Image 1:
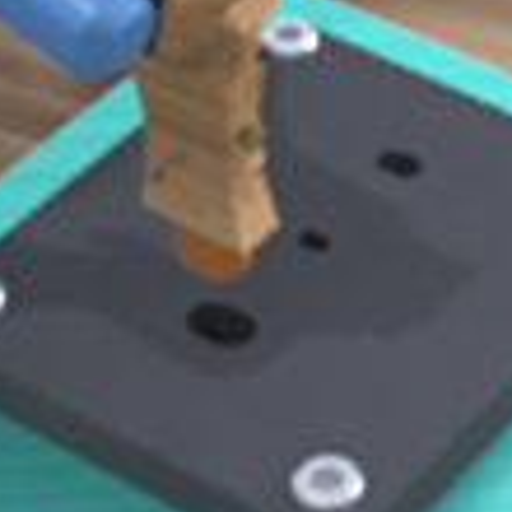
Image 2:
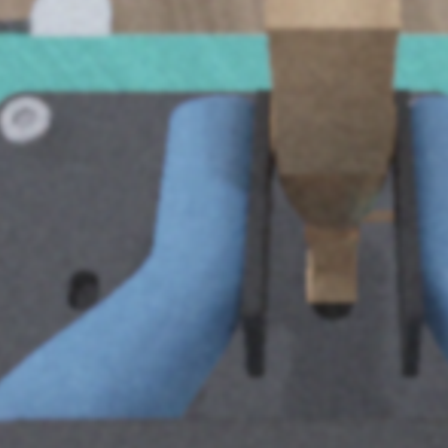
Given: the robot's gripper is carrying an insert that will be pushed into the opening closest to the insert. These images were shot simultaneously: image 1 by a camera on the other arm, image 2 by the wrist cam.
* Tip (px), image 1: (214, 260)
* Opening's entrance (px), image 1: (221, 324)
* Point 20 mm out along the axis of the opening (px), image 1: (205, 171)
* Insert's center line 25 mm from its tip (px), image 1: (192, 54)
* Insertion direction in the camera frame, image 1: [-0.03, 0.67, 0.74]
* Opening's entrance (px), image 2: (332, 290)
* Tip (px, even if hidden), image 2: (332, 265)
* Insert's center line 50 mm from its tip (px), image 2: (332, 55)
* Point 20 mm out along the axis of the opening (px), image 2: (332, 230)
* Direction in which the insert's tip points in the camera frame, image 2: [0.00, 0.48, 0.88]
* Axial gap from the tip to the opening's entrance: 8.8 mm
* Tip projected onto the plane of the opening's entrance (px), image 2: (332, 290)
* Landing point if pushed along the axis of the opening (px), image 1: (221, 324)
